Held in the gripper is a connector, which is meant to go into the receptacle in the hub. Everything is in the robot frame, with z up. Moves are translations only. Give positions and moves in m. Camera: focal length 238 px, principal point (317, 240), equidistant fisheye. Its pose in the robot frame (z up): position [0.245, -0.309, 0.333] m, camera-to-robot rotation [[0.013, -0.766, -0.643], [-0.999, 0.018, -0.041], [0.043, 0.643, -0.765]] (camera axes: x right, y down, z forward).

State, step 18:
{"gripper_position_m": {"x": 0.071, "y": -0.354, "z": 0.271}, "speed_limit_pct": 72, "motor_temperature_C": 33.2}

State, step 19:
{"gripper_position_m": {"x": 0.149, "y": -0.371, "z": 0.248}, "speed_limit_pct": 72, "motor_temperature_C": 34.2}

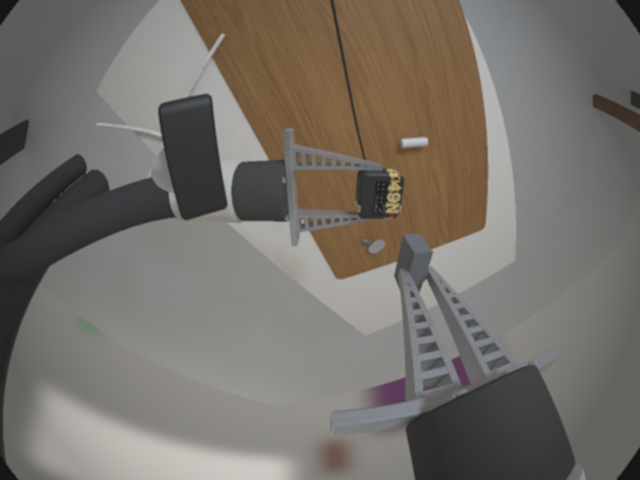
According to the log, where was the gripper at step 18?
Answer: {"x": 0.071, "y": -0.354, "z": 0.271}
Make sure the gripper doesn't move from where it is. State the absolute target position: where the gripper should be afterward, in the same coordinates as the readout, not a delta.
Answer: {"x": 0.149, "y": -0.371, "z": 0.248}
